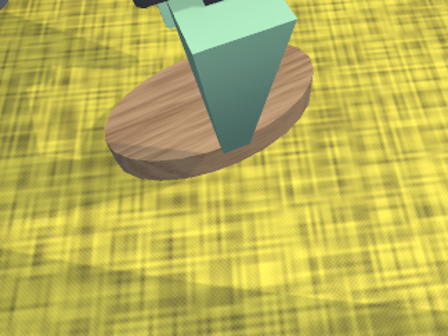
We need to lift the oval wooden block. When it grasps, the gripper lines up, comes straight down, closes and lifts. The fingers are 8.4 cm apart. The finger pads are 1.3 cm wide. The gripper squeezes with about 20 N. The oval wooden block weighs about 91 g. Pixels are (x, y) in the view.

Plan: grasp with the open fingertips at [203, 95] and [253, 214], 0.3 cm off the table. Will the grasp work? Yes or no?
No
